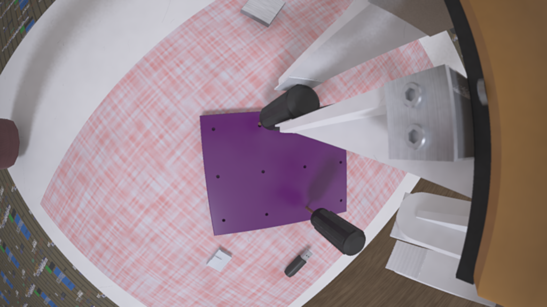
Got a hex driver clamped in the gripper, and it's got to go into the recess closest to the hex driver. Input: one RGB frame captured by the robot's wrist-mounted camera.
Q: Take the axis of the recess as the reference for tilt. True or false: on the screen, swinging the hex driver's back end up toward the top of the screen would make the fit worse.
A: True
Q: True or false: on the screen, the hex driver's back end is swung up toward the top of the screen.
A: True
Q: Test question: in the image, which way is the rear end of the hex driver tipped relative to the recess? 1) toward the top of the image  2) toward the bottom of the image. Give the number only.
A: 1
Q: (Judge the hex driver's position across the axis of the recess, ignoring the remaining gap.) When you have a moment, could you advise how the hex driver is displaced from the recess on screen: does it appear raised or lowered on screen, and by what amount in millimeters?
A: Raised, 1.8 mm
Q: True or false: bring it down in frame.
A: True
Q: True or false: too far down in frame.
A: False
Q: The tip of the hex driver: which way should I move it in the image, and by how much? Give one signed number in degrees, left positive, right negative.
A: -4°
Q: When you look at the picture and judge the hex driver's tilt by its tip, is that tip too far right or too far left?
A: The tip is too far left.
